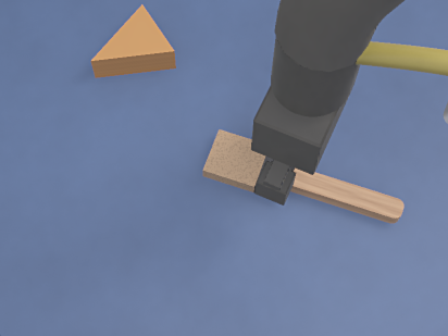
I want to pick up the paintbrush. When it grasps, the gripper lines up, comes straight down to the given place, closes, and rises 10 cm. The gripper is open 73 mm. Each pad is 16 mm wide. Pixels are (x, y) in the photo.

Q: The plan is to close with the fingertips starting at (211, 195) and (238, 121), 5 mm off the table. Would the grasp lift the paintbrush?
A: Yes
